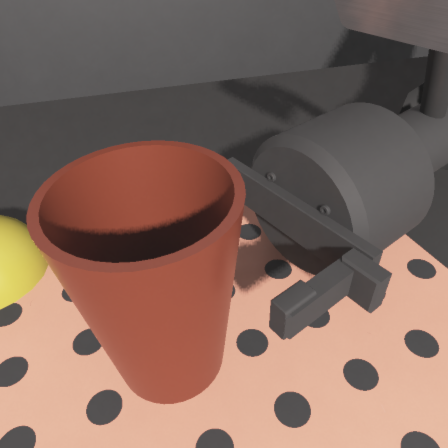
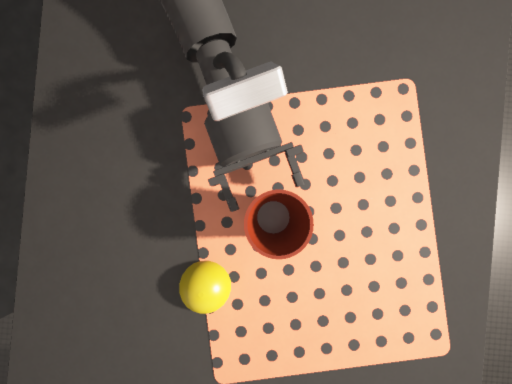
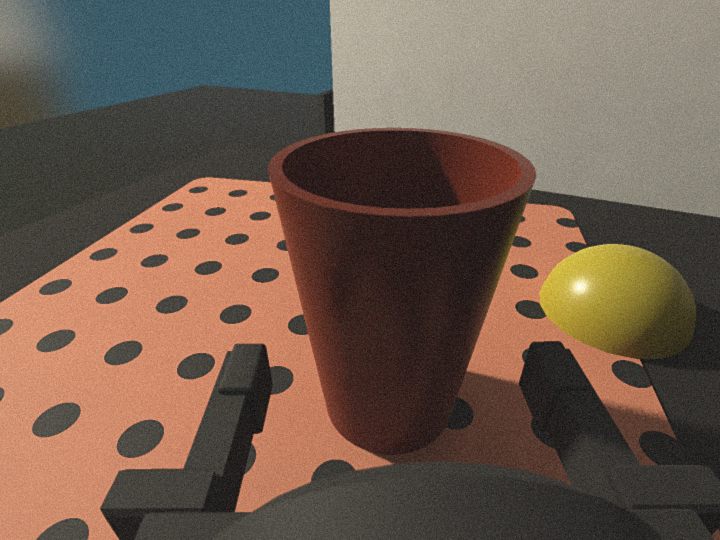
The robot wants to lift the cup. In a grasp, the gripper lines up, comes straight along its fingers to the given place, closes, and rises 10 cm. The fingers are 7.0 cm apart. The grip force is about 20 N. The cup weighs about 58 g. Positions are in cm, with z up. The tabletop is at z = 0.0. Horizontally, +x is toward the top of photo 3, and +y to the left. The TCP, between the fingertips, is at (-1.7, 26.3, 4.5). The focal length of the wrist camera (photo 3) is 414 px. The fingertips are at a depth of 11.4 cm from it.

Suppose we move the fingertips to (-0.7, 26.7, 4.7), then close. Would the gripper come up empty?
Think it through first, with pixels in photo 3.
Open fingertips: (261, 337) and (500, 335)
Their height above the table: 4.7 cm
Way in: clear.
The fingers overlap it by 1.3 cm from their tips.
They meet a corner or a slope.
That's too steep for friction to hold.
Answer: Yes.

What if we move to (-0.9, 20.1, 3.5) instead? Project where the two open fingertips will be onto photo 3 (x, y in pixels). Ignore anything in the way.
(481, 370) and (711, 368)

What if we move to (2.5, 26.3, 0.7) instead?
(300, 357) and (470, 356)

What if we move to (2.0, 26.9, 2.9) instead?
(276, 324) and (465, 322)

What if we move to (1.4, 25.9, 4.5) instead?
(299, 298) and (506, 297)
